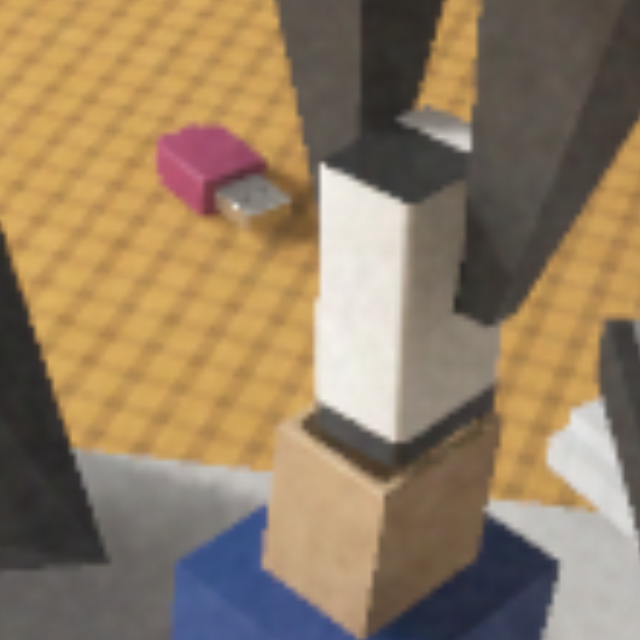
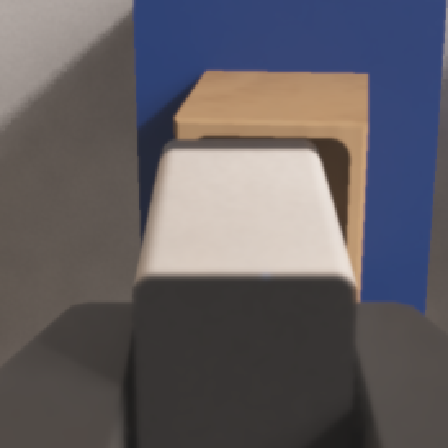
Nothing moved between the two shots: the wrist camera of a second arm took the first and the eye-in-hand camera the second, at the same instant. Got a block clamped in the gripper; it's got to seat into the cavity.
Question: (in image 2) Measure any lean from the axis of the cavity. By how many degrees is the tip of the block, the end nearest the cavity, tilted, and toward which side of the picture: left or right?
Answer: 6° to the left
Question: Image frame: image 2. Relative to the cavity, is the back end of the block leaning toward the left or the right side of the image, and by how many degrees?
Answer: Toward the right side, 6 degrees
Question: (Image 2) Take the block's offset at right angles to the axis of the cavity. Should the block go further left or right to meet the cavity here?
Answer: right
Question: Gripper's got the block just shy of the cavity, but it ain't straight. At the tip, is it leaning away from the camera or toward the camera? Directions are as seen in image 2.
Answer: Away
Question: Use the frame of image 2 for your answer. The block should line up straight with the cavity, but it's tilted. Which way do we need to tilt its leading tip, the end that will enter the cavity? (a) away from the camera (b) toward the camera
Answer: b
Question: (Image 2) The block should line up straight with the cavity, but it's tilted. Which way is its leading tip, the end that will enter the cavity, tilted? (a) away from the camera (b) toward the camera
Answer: a
